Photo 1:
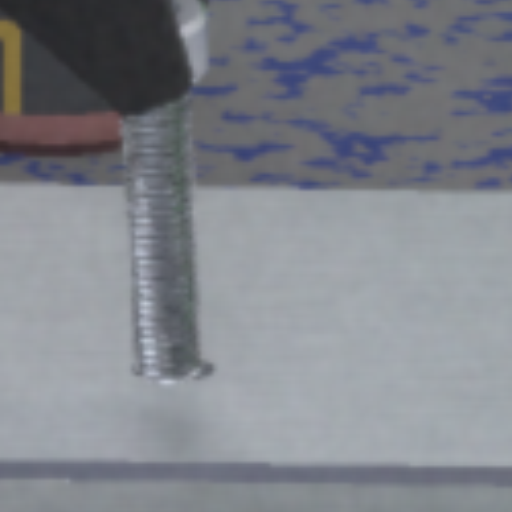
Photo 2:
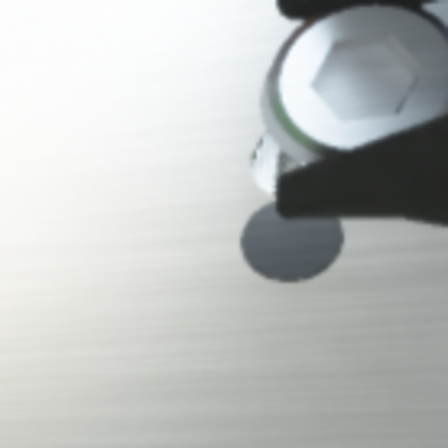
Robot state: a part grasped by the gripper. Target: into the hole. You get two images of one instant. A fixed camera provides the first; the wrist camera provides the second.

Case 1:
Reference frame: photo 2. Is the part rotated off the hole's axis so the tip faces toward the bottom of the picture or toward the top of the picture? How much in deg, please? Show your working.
Tip at (291, 163)
30 mm back along its center line: (350, 95)
If it were straight, that would be at (343, 234)
The difference has a component of 138.5 px toward the top of the picture
At about 16.79 px/mm, that's 138.5 / 16.79 = 8.2 mm
Its tail end leans asin(8.2 / 30) = 16° that way, so its tip points toward the bottom of the picture
Answer: Down, 16°

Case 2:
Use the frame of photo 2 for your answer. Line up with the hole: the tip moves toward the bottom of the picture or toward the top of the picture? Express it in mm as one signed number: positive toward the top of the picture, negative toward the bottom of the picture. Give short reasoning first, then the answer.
Tip at (291, 163), hole at (291, 240)
Gap along the axis ≈ 2.3 mm
Pushed straight in, it lands at (288, 159)
Its miss has a component of 81.3 px toward the top of the picture
Scale that way ≈ 12.01 px/mm
Offset = 81.3 / 12.01 = 6.8 mm
Answer: -6.8
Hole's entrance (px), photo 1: (172, 368)
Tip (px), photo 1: (168, 366)
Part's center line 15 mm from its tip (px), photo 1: (161, 217)
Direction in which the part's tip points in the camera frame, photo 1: [-0.03, 0.81, 0.58]
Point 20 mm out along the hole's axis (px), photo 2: (321, 296)
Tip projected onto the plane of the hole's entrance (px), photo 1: (168, 392)

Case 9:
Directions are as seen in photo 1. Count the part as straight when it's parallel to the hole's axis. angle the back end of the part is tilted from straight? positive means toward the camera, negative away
+16°

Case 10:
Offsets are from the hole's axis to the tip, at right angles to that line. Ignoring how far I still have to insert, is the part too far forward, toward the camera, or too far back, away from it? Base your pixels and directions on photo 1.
It's too far forward.

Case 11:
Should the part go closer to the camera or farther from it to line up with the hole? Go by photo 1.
Farther
